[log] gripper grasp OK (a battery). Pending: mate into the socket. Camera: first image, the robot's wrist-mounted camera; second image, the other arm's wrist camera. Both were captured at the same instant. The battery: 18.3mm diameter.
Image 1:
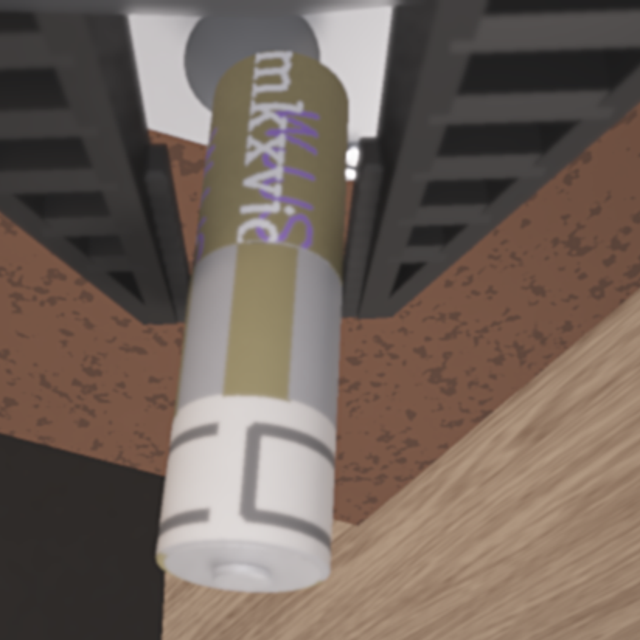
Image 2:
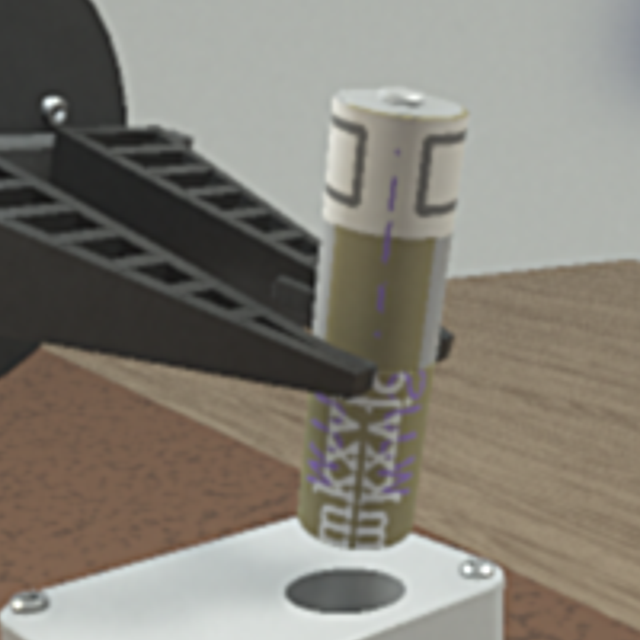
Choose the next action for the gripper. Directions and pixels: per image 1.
Tilt the battery's rear end 5° to the right and 11° nearer to the camera, pivoting on its tip. Shift the battery 3.8 mm to the left. Then slide it straight in.
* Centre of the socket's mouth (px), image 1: [252, 64]
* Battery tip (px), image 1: [281, 105]
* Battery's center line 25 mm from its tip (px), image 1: [268, 258]
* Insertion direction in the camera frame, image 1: [-0.01, -0.83, 0.56]
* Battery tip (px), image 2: [355, 523]
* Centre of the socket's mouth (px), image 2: [345, 590]
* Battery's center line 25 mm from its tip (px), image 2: [371, 377]
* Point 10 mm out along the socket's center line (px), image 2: [343, 530]
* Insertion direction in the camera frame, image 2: [0.01, 0.95, 0.30]
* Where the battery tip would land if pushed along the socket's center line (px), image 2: [356, 581]
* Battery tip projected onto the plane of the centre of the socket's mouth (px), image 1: [279, 62]

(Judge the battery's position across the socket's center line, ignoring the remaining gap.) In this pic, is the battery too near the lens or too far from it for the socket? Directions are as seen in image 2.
Too far

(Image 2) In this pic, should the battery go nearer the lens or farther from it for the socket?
Nearer

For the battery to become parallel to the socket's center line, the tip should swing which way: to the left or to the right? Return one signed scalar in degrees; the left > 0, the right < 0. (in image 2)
-7

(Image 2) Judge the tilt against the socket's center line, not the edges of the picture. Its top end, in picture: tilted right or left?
right
